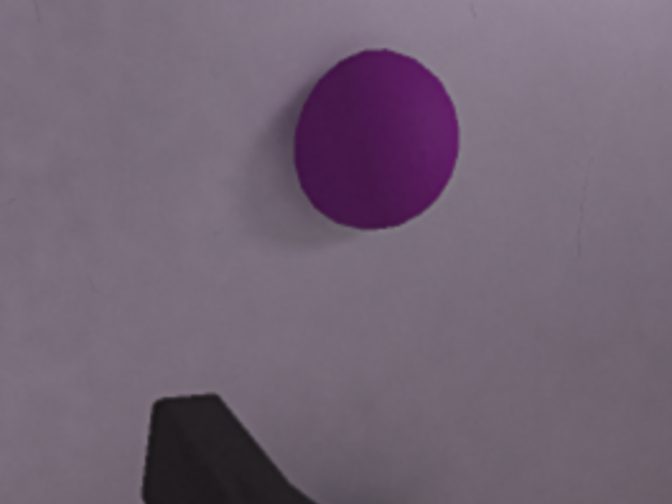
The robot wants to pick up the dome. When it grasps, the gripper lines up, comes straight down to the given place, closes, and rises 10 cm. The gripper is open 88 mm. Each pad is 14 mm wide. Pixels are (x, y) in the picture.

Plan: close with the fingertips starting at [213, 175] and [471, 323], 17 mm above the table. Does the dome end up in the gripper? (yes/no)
no
